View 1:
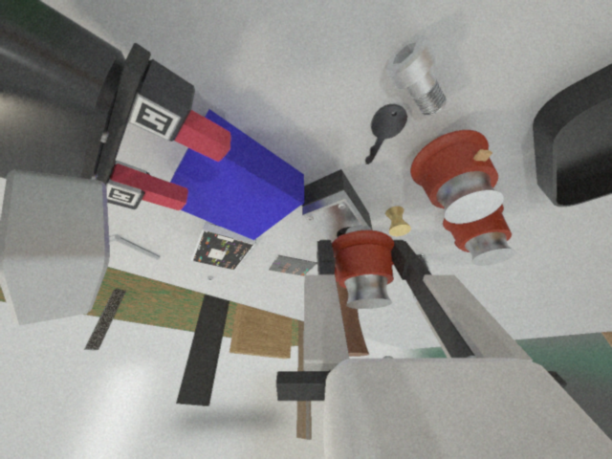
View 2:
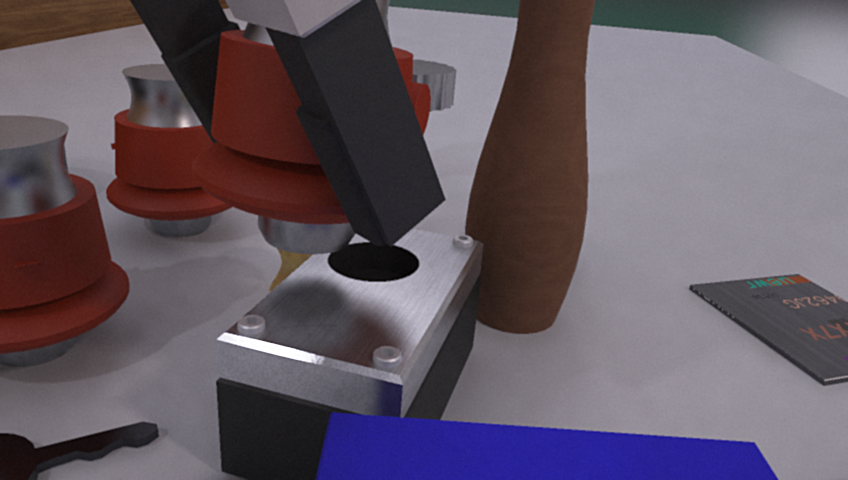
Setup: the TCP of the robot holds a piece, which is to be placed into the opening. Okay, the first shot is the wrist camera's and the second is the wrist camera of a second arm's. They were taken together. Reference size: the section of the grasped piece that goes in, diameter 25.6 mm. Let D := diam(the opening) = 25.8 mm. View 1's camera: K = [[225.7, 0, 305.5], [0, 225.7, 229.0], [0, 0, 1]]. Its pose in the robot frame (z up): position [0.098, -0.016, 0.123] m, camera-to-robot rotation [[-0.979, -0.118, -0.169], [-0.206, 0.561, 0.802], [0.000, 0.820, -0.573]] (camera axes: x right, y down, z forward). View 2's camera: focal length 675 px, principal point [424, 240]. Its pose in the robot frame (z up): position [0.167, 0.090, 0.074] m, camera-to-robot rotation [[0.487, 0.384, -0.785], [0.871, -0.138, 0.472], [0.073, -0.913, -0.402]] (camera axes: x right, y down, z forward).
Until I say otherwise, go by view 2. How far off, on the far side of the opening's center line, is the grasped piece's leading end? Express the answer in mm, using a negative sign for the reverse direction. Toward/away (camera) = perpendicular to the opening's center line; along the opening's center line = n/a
-6.3

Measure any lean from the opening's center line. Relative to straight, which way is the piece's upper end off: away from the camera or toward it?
Its upper end is off away from the camera.

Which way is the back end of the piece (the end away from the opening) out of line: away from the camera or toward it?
Away from the camera

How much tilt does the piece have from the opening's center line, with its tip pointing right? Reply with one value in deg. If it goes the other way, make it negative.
-3

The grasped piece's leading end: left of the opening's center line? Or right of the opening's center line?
Left

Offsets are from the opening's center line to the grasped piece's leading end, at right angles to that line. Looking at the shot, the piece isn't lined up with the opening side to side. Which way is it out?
Left
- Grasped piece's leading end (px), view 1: [358, 231]
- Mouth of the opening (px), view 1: [348, 233]
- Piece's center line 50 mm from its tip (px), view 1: [365, 282]
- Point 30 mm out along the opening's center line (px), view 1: [352, 259]
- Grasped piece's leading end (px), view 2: [307, 237]
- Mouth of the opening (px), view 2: [373, 260]
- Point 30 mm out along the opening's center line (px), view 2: [378, 157]
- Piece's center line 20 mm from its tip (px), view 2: [311, 164]
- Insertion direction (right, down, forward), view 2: [-0.07, 0.91, 0.40]
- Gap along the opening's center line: 9.4 mm
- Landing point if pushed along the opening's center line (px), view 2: [307, 269]
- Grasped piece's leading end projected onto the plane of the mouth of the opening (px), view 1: [357, 223]

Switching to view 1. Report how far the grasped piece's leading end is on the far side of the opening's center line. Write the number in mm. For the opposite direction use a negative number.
-16.6

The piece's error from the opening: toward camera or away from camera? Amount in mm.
Toward camera, 16.6 mm.
